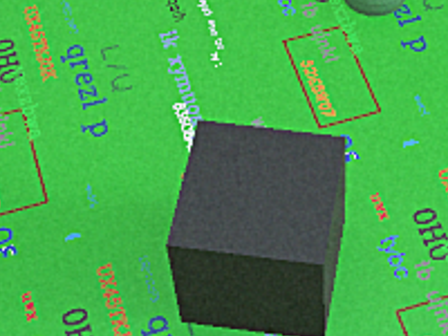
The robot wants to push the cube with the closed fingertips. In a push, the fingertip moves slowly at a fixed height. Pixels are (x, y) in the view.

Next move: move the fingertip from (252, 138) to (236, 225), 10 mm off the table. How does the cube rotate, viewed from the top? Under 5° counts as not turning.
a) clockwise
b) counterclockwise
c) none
b
